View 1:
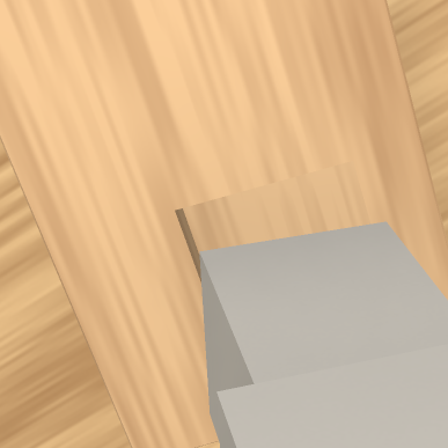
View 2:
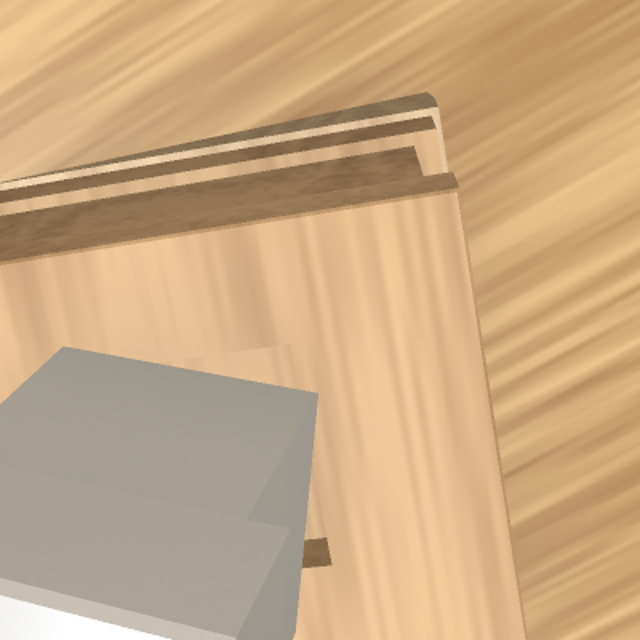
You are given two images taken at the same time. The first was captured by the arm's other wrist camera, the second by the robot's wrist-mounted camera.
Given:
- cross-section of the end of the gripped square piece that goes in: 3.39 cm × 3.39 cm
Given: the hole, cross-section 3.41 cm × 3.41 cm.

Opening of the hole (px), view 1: (289, 263)
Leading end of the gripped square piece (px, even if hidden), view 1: (296, 316)
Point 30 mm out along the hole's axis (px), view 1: (296, 348)
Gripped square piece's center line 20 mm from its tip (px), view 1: (329, 378)
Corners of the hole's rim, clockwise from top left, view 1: (174, 210), (352, 160), (396, 312), (229, 360)
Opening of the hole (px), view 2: (189, 472)
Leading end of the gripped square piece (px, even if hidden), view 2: (179, 485)
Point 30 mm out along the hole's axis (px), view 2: (174, 589)
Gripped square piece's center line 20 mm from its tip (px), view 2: (131, 555)
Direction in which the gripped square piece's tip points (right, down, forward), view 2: [0.41, -0.25, 0.88]
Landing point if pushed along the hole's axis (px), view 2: (185, 443)
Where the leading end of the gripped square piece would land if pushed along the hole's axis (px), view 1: (293, 283)
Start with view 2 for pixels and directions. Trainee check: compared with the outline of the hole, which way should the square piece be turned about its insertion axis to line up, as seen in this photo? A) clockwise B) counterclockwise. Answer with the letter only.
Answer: B
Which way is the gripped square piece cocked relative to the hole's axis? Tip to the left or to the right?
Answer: Right
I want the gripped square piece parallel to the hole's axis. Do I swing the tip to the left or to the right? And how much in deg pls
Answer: 13° left
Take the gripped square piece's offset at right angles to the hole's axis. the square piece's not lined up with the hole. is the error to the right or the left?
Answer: to the left
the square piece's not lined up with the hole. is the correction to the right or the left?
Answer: to the right
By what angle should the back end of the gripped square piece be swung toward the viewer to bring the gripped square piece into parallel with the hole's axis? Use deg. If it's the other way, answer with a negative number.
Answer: -1
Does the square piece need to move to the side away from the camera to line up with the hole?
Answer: Yes
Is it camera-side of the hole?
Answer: Yes.
